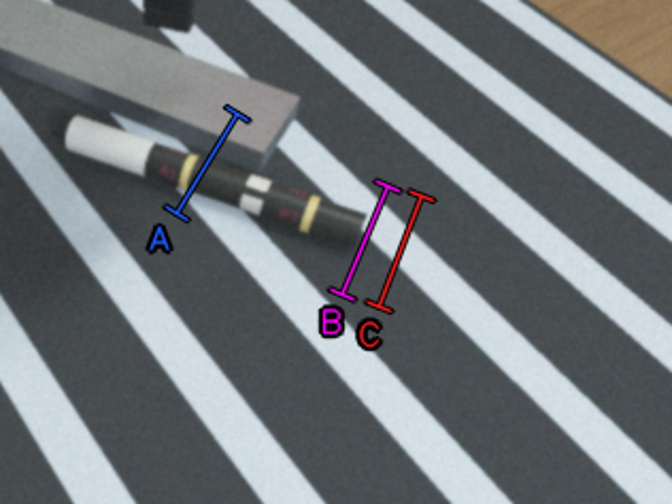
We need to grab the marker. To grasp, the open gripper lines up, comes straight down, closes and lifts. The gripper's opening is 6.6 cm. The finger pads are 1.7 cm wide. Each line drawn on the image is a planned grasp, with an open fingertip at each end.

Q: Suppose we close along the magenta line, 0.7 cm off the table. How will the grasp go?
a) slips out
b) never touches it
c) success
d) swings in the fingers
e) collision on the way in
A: c
